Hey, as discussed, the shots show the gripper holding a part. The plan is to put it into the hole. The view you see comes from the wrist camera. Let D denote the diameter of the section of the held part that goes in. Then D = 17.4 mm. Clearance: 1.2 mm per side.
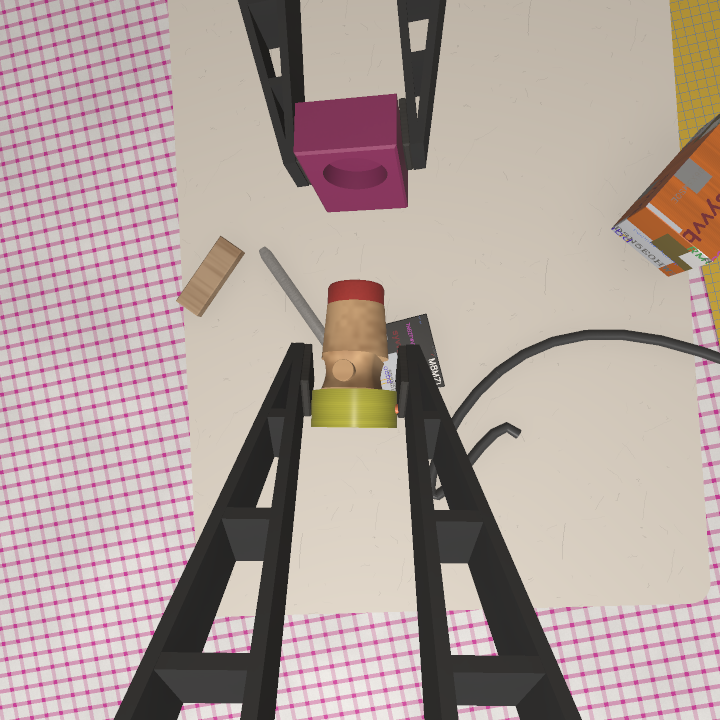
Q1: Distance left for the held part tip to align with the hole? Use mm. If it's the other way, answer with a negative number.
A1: 0.8
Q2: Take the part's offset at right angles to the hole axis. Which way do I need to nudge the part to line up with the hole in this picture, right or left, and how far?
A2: Left, 0.8 mm
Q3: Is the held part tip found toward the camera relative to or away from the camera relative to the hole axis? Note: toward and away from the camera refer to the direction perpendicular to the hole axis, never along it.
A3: away
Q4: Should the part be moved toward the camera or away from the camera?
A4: toward the camera
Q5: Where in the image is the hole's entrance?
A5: (355, 174)
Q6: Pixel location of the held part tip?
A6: (356, 287)
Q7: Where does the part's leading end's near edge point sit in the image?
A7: (356, 279)
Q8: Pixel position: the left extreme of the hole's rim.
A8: (323, 173)
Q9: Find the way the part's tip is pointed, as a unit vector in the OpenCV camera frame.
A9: [0.01, -0.99, 0.13]
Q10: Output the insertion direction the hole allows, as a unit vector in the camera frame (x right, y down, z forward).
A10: [0.01, -0.99, 0.13]
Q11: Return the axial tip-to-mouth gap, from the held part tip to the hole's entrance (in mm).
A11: 34.1 mm
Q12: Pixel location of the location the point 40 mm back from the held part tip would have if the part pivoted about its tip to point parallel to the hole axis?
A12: (354, 417)
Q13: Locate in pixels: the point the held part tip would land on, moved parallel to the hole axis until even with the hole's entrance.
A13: (357, 182)
